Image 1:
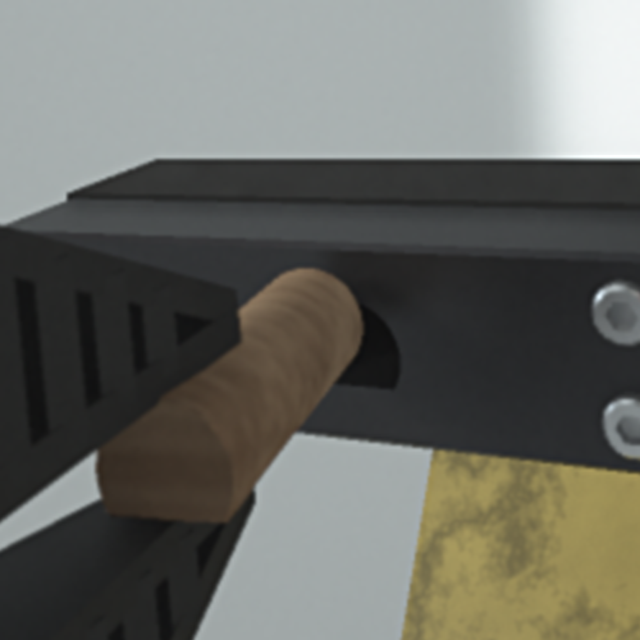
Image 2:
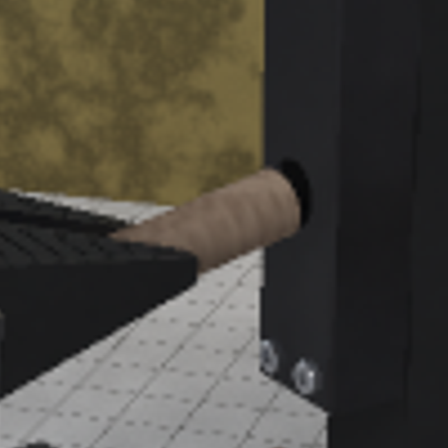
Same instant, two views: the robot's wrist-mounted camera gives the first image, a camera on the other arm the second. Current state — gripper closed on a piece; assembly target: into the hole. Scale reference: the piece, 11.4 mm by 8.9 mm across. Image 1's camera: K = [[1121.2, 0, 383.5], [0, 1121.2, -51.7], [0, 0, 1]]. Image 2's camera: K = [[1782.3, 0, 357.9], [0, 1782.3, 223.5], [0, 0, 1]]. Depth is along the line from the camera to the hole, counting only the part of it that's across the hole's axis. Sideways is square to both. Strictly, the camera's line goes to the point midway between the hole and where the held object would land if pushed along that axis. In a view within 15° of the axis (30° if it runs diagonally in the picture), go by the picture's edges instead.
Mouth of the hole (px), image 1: [351, 354]
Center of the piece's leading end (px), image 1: [310, 322]
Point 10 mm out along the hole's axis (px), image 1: [307, 392]
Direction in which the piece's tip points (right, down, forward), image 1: [0.24, 0.01, 0.97]
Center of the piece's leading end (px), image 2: [279, 201]
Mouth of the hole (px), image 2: [292, 193]
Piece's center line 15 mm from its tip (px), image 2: [204, 234]
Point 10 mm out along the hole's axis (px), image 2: [241, 202]
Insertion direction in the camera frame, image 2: [0.81, -0.16, 0.56]
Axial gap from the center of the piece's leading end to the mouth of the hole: 6.2 mm
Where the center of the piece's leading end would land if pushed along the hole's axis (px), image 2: [311, 195]
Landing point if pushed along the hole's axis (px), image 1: [336, 302]

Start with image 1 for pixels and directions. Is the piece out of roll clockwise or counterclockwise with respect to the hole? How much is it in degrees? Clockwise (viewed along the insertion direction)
Clockwise, 0.5°

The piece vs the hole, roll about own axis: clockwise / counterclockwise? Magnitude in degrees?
Clockwise, 0.5°

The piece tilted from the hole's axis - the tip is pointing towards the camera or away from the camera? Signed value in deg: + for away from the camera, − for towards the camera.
10.5

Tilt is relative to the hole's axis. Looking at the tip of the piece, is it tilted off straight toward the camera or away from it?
Away

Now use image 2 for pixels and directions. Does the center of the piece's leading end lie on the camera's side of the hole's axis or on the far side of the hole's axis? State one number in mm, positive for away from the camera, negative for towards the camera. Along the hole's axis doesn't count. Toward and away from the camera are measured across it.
-5.7

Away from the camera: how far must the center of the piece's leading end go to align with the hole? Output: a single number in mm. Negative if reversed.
5.7
